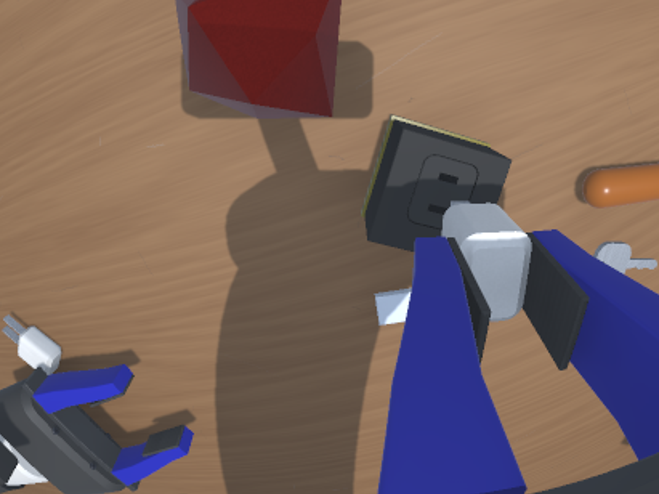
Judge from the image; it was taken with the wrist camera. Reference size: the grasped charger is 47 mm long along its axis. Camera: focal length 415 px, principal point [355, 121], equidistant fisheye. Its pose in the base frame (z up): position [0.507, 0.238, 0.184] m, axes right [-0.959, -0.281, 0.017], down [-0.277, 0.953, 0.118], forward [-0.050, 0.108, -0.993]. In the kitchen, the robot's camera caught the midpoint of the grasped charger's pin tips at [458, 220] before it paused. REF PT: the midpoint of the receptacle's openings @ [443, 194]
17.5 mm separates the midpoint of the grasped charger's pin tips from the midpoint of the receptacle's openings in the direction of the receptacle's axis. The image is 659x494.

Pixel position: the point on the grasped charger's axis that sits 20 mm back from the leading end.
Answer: [471, 242]

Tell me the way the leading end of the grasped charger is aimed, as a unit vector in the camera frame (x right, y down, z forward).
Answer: [0.04, -0.10, 0.99]

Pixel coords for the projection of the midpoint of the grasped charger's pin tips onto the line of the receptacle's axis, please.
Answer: [454, 208]

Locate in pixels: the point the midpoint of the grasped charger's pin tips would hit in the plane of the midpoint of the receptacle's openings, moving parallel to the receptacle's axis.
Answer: [446, 204]

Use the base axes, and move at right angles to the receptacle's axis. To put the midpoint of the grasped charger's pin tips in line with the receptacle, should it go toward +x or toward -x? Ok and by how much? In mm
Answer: 2.8 mm +x

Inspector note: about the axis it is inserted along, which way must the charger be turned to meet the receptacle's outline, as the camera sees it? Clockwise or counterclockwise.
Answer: clockwise

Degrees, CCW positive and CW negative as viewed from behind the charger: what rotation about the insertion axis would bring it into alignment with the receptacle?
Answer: -16°

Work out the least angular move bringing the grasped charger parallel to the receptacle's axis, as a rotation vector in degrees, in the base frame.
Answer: [0, -3, 0]

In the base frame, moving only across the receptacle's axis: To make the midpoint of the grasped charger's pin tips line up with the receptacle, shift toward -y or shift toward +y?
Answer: -y

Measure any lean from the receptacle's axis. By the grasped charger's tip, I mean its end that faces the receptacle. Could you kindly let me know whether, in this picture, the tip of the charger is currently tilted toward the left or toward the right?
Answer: The tip is tilted toward the right.

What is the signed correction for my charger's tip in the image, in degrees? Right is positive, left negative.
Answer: -3°

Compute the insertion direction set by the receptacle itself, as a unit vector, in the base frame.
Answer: [0.00, 0.00, -1.00]

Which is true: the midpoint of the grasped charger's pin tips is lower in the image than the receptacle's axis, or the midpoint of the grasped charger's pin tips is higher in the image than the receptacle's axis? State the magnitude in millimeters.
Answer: 4.3 mm lower

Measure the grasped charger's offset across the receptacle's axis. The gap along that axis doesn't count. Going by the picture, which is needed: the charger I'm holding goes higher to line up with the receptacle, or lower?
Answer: higher

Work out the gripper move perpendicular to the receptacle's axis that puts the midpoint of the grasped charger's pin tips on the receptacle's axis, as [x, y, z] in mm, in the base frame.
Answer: [2.8, -3.7, 0.0]
